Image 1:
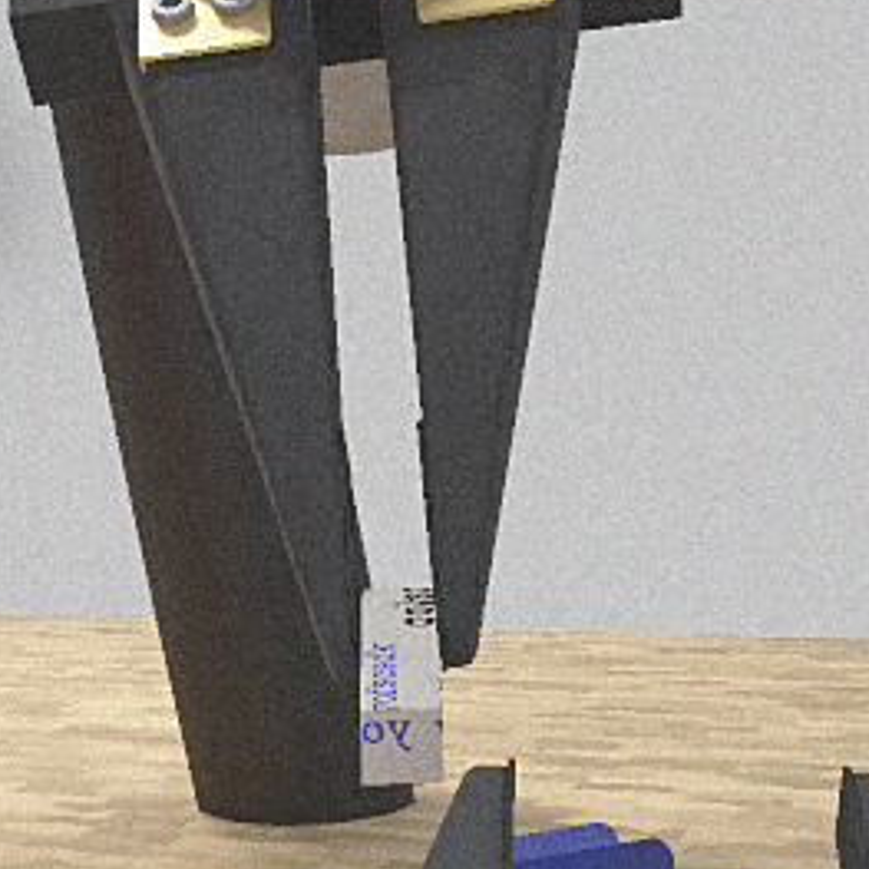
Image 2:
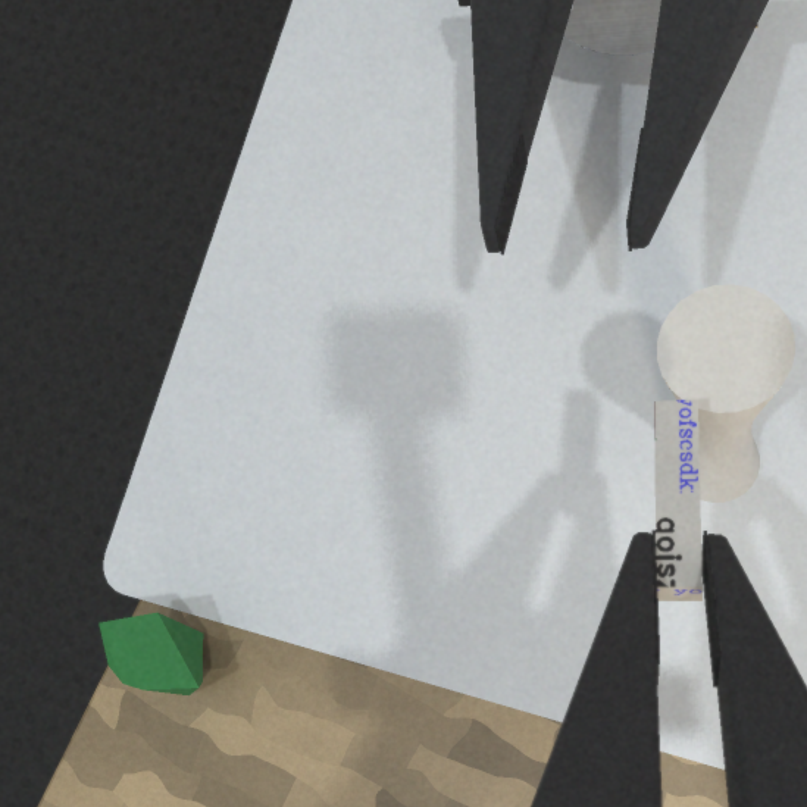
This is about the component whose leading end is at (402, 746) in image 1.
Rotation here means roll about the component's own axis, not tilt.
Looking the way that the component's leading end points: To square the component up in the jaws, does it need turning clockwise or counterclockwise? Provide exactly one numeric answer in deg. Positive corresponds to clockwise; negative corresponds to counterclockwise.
+5.3

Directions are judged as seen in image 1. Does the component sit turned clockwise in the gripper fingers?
Yes
